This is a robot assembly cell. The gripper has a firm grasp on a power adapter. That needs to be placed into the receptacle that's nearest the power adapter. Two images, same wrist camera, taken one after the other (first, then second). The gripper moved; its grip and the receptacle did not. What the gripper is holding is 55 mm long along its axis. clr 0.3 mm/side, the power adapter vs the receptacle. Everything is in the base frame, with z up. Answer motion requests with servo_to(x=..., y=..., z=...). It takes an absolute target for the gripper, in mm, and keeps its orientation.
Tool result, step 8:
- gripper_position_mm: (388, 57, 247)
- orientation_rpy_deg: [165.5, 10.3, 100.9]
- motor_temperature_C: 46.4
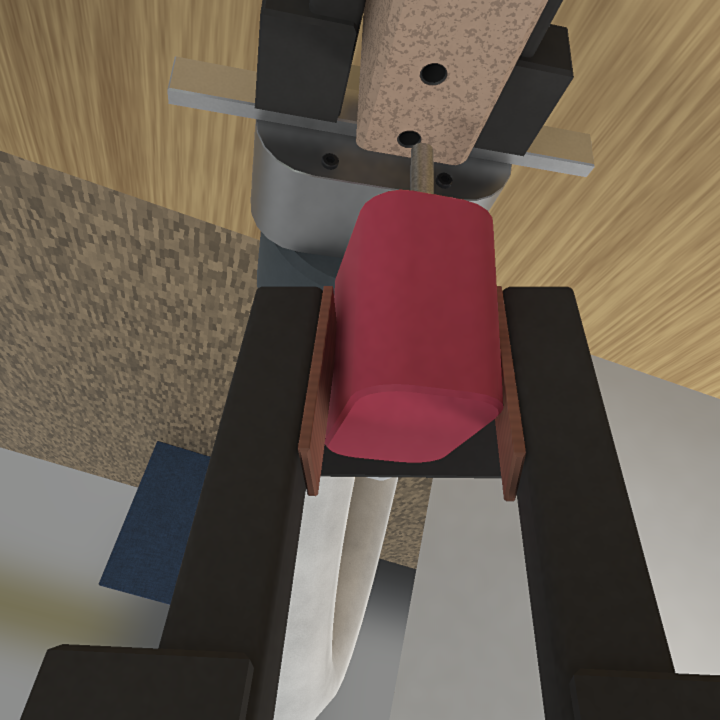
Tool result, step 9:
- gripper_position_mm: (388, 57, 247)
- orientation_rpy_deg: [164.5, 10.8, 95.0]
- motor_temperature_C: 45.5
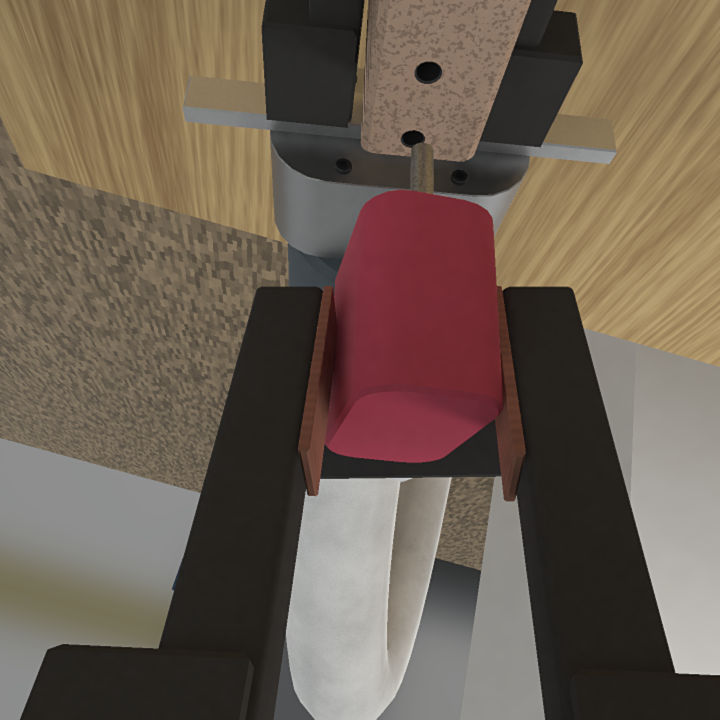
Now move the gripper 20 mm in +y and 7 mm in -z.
servo_to(x=388, y=77, z=240)
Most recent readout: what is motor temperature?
45.5 C
